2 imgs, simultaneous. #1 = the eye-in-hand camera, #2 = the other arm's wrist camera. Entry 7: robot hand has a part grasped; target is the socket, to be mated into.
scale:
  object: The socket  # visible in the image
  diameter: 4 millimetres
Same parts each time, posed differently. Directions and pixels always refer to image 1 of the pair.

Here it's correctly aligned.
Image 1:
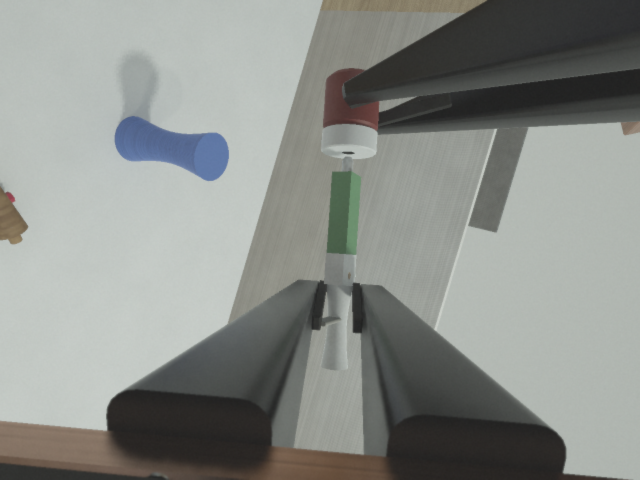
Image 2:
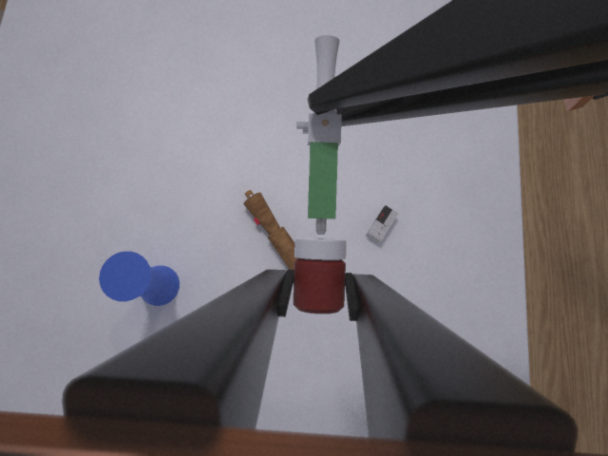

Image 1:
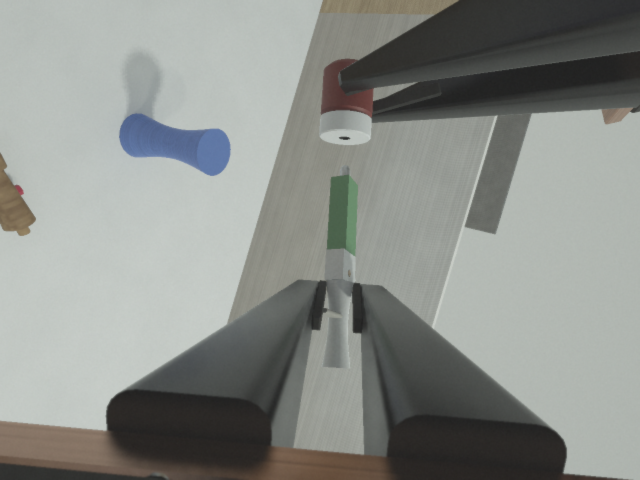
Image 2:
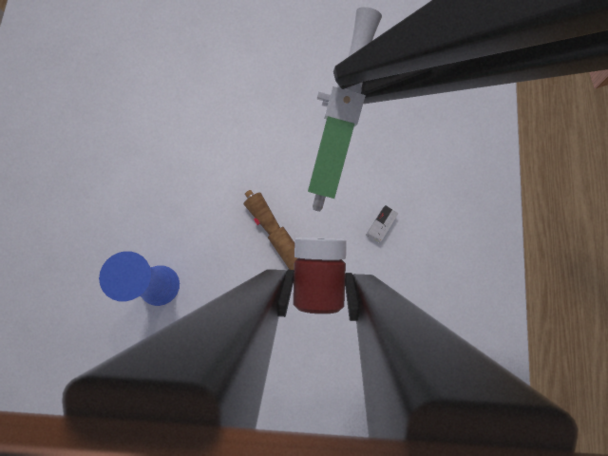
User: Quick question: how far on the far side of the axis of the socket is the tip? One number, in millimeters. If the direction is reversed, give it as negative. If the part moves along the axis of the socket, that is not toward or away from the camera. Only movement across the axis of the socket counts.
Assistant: 1
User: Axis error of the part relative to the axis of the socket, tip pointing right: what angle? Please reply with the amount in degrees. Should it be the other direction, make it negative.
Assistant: -1.0
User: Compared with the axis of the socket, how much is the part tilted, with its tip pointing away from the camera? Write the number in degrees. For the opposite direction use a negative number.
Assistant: 14.2
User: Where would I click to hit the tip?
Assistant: (345,166)
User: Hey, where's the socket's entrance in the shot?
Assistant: (344,138)
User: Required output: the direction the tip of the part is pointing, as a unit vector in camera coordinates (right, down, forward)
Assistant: [0.06, -0.96, 0.28]

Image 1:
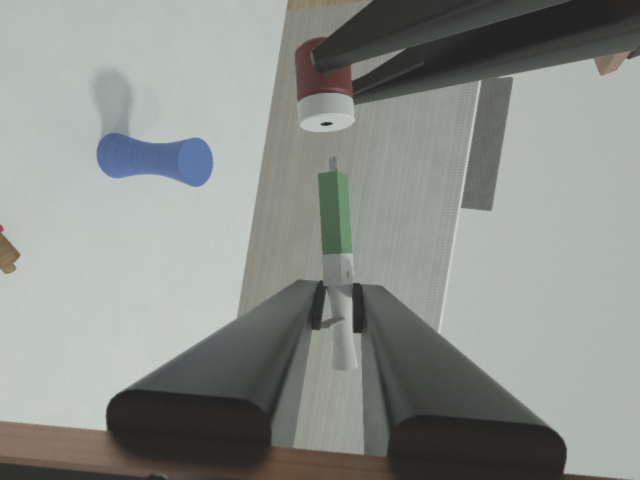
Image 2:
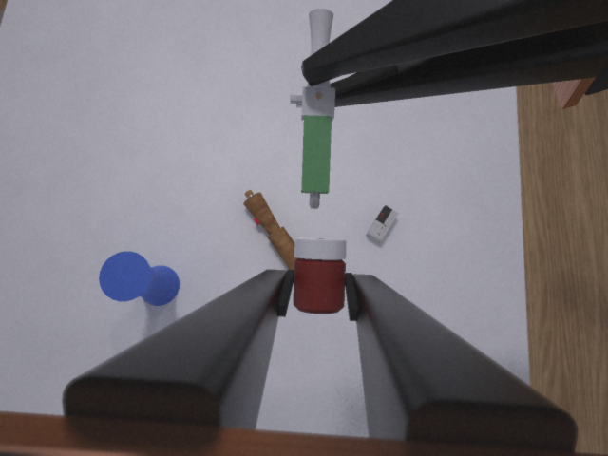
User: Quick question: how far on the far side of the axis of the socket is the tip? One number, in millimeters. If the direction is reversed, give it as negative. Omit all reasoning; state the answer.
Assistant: 2
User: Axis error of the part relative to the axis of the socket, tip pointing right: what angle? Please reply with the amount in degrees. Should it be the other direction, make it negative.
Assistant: 0.2
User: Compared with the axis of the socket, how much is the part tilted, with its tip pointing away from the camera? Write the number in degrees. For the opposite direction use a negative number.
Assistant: 0.1
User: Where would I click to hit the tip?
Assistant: (332,157)
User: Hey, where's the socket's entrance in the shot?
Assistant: (326,123)
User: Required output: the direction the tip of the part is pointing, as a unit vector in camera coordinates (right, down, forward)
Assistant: [-0.06, -1.00, 0.04]
